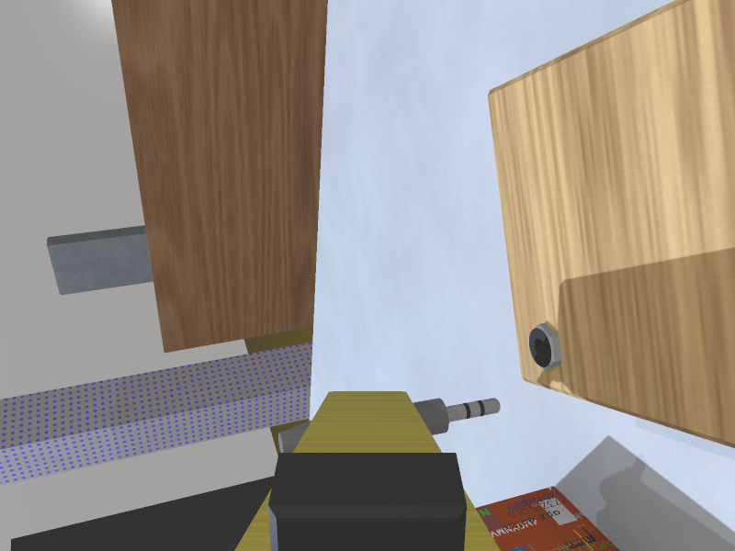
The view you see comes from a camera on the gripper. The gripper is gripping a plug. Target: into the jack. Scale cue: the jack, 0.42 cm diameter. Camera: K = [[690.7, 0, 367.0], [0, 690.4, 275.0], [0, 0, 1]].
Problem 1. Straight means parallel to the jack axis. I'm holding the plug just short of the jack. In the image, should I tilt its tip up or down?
Up
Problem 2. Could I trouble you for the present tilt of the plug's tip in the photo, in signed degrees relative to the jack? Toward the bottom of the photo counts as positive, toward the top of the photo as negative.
+2°
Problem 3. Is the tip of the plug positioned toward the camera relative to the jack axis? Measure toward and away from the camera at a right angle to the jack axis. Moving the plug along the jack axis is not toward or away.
no
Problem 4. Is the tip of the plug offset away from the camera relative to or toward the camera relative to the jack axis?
away
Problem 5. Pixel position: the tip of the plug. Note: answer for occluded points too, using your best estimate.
(497, 405)
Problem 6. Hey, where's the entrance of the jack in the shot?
(540, 347)
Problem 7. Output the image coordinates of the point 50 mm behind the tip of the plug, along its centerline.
(283, 444)
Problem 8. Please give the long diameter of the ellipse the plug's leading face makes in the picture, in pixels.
11 px
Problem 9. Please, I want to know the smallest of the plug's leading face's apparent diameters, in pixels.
5 px
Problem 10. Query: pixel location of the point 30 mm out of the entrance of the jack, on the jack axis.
(413, 373)
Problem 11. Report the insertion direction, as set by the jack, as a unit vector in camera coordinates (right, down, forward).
[0.94, -0.15, 0.30]
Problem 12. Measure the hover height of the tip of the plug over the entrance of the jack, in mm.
7 mm
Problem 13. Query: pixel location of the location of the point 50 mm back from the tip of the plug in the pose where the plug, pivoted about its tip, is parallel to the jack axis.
(284, 454)
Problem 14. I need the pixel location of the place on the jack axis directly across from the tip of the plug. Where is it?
(511, 353)
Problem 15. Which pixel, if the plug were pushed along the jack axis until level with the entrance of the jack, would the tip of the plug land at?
(524, 398)
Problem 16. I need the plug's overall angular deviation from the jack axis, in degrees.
2°
